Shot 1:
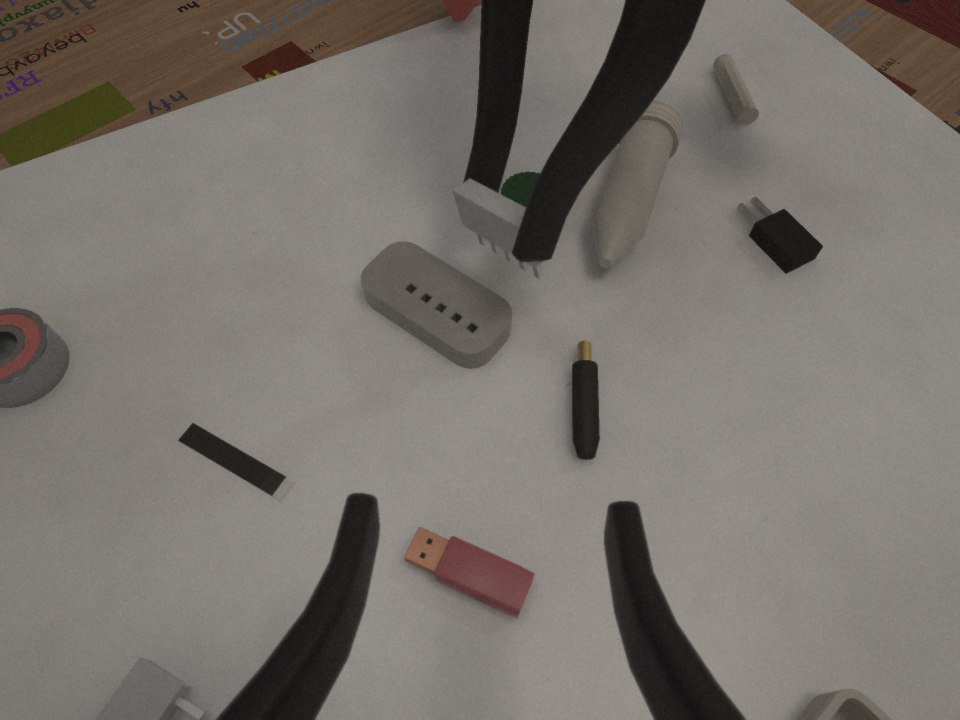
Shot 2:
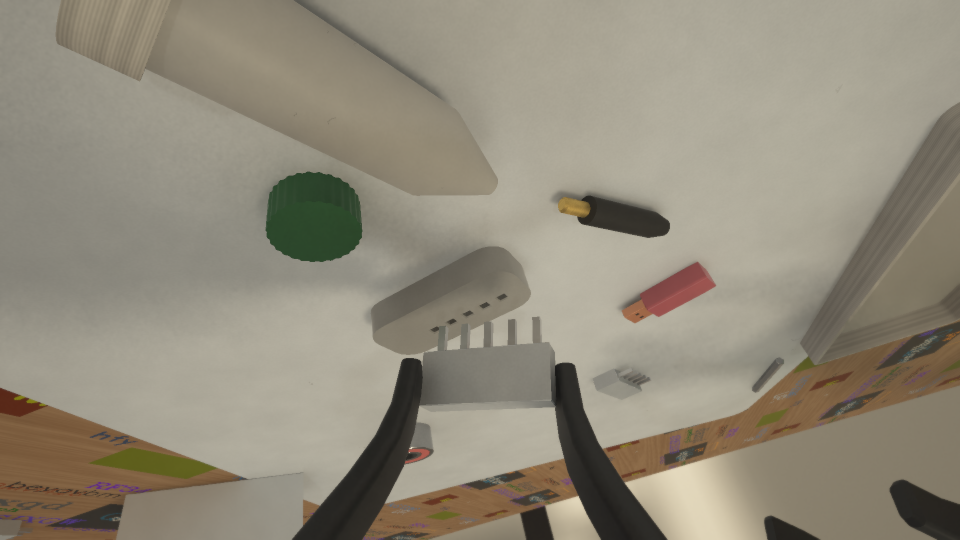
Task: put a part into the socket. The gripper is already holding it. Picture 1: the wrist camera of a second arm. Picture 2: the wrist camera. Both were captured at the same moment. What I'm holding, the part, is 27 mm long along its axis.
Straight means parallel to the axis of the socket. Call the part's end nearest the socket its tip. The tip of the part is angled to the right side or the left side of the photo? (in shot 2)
It is angled to the right side.
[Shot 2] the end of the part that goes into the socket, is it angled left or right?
right
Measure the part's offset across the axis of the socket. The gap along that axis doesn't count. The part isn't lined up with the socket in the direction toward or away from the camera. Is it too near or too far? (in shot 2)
Too near
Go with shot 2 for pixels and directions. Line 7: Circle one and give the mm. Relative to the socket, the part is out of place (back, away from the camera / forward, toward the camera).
Forward, toward the camera, 28.1 mm
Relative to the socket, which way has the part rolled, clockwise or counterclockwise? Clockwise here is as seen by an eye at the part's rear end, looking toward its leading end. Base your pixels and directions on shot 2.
clockwise
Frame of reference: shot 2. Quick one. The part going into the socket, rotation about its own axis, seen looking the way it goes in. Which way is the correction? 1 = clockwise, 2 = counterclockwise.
2
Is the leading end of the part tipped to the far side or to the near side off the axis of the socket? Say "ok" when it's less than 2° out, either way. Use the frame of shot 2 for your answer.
near side
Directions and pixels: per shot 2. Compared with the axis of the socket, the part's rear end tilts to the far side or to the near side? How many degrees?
far side, 6°
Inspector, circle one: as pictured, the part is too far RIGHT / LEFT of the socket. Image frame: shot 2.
Right
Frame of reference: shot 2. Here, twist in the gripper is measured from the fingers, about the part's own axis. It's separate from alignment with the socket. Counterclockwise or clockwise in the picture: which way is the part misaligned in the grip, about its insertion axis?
counterclockwise
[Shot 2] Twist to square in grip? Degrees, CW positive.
+18°
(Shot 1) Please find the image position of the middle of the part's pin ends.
[510, 258]
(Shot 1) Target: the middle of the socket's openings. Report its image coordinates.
[440, 307]
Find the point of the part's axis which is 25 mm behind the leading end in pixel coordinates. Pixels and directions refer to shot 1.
[498, 207]
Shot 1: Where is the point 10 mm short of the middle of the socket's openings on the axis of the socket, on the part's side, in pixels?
[439, 292]
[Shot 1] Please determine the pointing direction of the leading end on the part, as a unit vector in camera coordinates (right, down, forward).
[0.21, 0.63, 0.75]
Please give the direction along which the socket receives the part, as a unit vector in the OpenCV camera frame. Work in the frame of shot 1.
[0.00, 0.50, 0.86]
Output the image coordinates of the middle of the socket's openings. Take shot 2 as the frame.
[468, 314]
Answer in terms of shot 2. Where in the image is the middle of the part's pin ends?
[488, 322]
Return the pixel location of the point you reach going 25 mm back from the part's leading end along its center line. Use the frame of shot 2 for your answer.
[486, 399]
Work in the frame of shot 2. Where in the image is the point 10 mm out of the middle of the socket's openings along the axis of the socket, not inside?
[472, 336]
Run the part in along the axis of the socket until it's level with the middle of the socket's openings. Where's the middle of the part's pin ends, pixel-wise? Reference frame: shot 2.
[475, 271]
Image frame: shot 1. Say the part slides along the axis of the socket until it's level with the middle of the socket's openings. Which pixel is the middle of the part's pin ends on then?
[508, 291]
